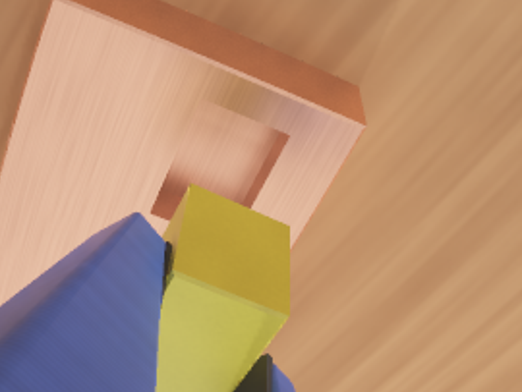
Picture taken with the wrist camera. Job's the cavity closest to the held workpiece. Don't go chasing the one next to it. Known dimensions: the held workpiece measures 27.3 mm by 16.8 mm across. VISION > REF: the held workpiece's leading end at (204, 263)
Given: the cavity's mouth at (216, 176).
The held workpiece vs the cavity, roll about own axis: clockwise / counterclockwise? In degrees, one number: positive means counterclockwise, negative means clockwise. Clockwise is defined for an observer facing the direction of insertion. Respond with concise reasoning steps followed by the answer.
Across its leading end, its midline runs from (160, 245) to (248, 281)
Matched to the cavity, that would run from (159, 246) to (249, 279)
So it's rolled about 3° clockwise
Answer: -3

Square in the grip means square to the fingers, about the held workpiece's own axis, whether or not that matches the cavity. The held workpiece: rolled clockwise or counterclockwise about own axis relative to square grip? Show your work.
Across its leading end, its midline runs from (160, 245) to (248, 281)
Square in the fingers, that would run from (176, 230) to (231, 294)
So it's rolled about 31° counterclockwise
Answer: Counterclockwise

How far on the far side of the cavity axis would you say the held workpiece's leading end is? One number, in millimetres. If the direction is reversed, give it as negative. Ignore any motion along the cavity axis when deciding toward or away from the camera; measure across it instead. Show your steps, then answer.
Leading end at (204, 263), cavity at (216, 176)
Gap along the axis ≈ 27.8 mm
Pushed straight in, it lands at (219, 173)
Its miss has a component of 2.5 px toward the camera
Scale that way ≈ 4.31 px/mm
Offset = 2.5 / 4.31 = 0.6 mm
Answer: -0.6

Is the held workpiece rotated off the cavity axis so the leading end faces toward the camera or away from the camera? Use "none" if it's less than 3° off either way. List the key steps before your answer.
Leading end at (204, 263)
20 mm back along its center line: (191, 352)
If it were straight, that would be at (191, 352)
The difference has a component of 0.0 px toward the camera
At about 4.78 px/mm, that's 0.0 / 4.78 = 0.0 mm
Its tail end leans asin(0.0 / 20) = 0° that way
Answer: none

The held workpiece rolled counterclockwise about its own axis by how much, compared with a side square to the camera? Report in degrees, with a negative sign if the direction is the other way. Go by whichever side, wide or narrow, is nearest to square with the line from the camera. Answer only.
-17

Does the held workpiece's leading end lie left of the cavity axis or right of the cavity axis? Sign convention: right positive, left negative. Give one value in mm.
+0.4

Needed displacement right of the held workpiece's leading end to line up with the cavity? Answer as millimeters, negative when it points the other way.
-0.4

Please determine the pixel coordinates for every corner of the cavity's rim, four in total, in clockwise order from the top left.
(201, 98), (290, 135), (231, 244), (149, 213)

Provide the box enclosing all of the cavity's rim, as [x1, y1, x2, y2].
[149, 98, 290, 244]

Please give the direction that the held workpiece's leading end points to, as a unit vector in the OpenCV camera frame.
[0.00, -0.50, 0.87]

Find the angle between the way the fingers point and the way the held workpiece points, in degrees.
0°

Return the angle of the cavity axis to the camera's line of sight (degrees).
32°
